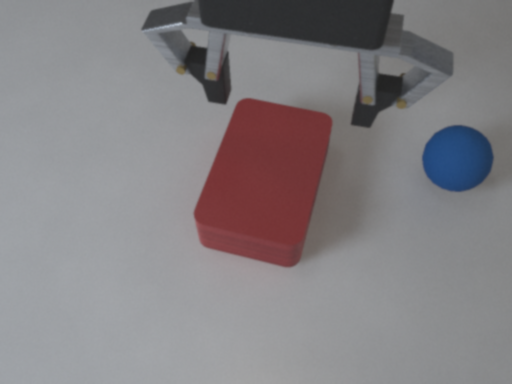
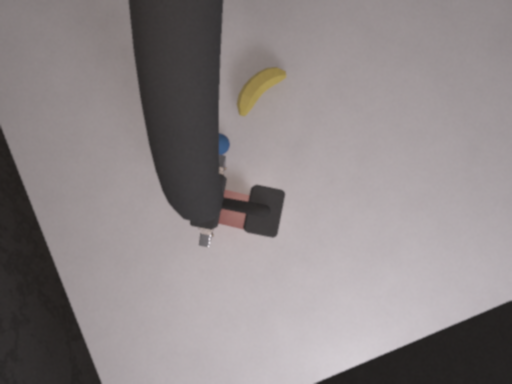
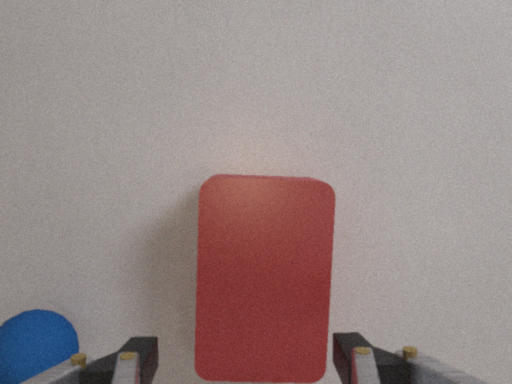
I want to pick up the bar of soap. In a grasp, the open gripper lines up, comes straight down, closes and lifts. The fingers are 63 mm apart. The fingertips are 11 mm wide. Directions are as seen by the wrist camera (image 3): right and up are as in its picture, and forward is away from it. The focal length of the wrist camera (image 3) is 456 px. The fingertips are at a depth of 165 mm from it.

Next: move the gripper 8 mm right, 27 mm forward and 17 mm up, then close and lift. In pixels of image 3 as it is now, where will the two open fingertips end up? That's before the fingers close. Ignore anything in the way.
(191, 288) and (341, 285)

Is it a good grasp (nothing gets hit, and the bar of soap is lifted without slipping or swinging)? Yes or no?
No
